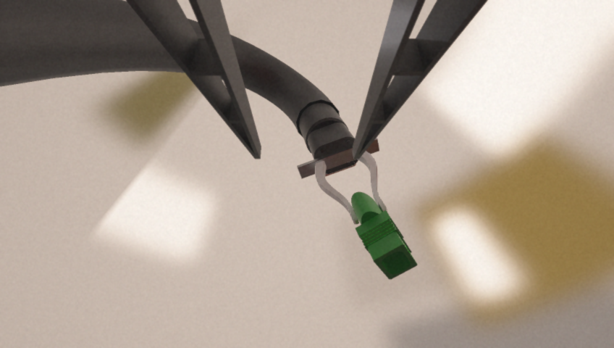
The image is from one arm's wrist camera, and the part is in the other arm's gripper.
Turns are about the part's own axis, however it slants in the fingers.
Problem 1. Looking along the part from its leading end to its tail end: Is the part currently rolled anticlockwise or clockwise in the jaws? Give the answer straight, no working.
anticlockwise
